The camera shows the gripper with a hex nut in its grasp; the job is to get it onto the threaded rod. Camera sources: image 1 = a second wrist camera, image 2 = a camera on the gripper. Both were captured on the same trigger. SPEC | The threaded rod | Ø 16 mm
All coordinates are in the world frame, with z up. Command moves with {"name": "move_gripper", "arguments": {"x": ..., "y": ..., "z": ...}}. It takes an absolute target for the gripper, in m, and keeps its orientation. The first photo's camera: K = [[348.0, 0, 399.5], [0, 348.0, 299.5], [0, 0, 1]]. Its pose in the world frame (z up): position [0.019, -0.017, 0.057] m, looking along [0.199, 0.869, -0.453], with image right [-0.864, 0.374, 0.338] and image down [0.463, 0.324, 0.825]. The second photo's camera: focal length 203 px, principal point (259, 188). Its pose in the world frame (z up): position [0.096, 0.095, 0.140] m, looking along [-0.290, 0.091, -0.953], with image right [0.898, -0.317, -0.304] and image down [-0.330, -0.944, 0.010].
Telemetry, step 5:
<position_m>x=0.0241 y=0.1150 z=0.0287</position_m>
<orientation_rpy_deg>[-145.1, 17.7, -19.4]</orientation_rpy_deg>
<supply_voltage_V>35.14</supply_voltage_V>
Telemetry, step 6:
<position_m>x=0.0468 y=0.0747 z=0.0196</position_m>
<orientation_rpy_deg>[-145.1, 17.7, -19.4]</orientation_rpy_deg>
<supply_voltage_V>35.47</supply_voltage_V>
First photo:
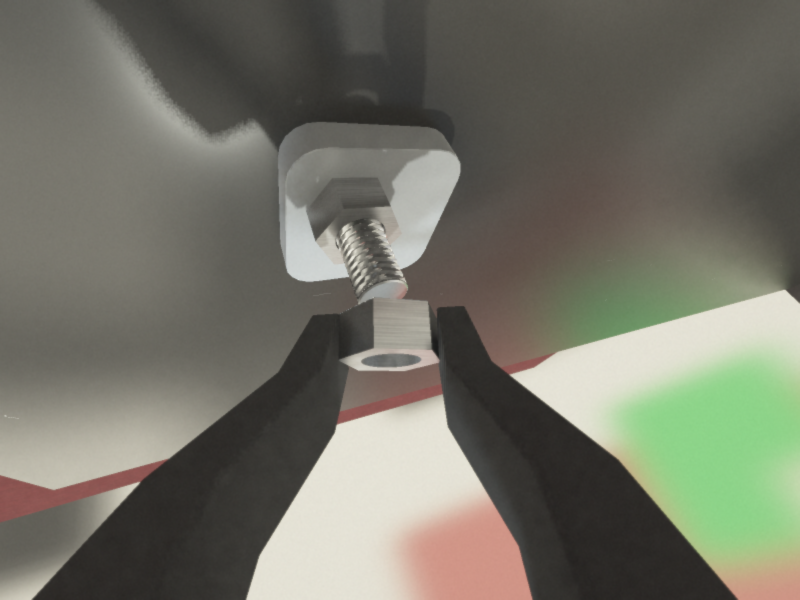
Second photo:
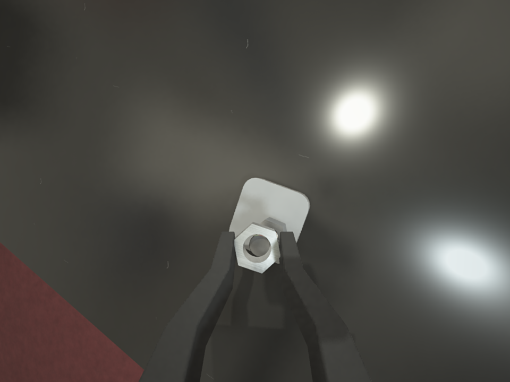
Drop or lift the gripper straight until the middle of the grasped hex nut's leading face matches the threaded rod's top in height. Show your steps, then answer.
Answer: Now at x=0.0468 y=0.0747 z=0.0196
Move by x=0.0000 y=0.0000 z=-0.0051
x: 0.0468 + 0.0000 = 0.0468
y: 0.0747 + 0.0000 = 0.0747
z: 0.0196 - 0.0051 = 0.0145
Answer: {"name": "move_gripper", "arguments": {"x": 0.0468, "y": 0.0747, "z": 0.0145}}
